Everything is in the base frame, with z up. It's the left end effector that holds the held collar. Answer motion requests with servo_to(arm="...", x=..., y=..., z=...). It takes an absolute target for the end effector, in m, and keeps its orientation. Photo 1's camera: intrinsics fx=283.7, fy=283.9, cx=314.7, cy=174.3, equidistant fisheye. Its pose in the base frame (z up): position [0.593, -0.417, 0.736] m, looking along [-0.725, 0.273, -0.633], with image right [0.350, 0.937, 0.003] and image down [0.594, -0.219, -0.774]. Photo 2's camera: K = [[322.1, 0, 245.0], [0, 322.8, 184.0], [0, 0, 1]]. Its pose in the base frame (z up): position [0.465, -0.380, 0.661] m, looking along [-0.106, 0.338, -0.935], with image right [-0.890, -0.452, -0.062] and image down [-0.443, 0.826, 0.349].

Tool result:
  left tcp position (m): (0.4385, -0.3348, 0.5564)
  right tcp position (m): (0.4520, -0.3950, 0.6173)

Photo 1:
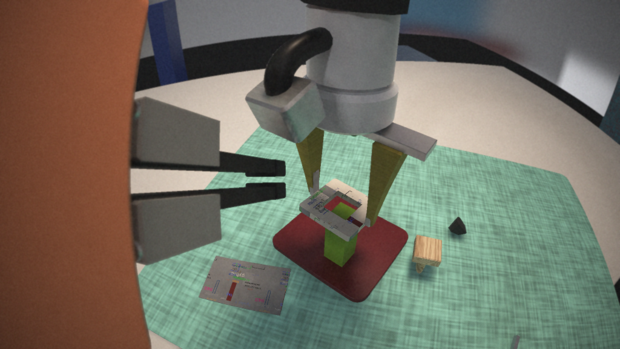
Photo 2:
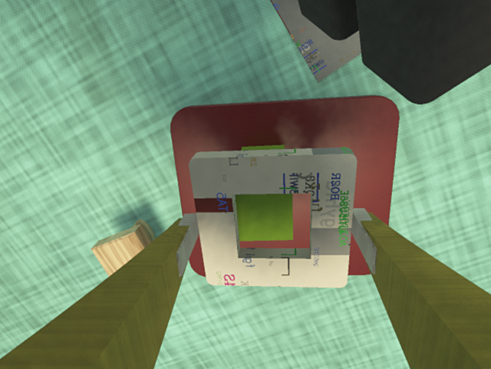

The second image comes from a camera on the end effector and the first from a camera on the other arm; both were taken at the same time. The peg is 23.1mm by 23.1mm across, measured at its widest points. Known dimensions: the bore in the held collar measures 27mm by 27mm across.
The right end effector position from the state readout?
(0.4520, -0.3950, 0.6173)

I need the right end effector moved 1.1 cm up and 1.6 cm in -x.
servo_to(arm="right", x=0.4360, y=-0.3950, z=0.6283)

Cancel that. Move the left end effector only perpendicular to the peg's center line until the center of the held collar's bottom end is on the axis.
servo_to(arm="left", x=0.4421, y=-0.3328, z=0.5564)
